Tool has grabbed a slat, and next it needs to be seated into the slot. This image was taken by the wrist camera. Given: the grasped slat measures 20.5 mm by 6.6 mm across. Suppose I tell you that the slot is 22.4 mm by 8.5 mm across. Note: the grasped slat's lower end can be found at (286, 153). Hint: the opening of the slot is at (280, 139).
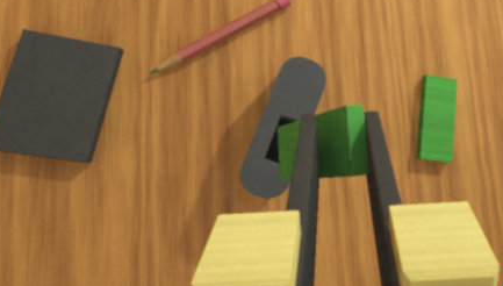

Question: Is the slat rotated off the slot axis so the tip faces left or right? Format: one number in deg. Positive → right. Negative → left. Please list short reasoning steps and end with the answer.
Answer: Tip at (286, 153)
50 mm back along its center line: (357, 139)
If it were straight, that would be at (300, 160)
The difference has a component of 59.0 px right
At about 3.43 px/mm, that's 59.0 / 3.43 = 17.2 mm
Its tail end leans asin(17.2 / 50) = 20° that way, so its tip points left
=> -20
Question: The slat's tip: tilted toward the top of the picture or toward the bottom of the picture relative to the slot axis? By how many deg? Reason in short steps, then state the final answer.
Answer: Tip at (286, 153)
50 mm back along its center line: (357, 139)
If it were straight, that would be at (300, 160)
The difference has a component of 19.5 px toward the top of the picture
At about 3.56 px/mm, that's 19.5 / 3.56 = 5.5 mm
Its tail end leans asin(5.5 / 50) = 6° that way, so its tip points toward the bottom of the picture
=> down, 6°
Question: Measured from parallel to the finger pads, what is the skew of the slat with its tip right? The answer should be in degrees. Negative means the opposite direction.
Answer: -32
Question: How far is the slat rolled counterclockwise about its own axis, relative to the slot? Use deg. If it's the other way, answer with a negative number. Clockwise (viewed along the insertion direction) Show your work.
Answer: Across its tip, its midline runs from (285, 127) to (287, 179)
Matched to the slot, that would run from (293, 128) to (278, 178)
So it's rolled about 22° counterclockwise
=> 22
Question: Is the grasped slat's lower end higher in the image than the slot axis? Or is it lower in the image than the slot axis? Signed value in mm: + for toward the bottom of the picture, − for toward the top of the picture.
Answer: 5.1
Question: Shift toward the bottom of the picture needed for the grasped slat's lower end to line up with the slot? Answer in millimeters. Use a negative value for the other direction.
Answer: -5.1
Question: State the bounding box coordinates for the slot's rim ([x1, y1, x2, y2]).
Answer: [264, 115, 297, 164]
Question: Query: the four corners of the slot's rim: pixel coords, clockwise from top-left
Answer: (281, 115), (297, 120), (280, 164), (264, 159)
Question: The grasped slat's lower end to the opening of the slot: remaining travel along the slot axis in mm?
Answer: Hard to tell from nearly end-on: probably 26 to 47 mm. A look from the side would help.
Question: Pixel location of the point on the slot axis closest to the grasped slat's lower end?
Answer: (286, 140)
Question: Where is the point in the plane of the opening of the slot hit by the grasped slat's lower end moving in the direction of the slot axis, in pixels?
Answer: (280, 150)
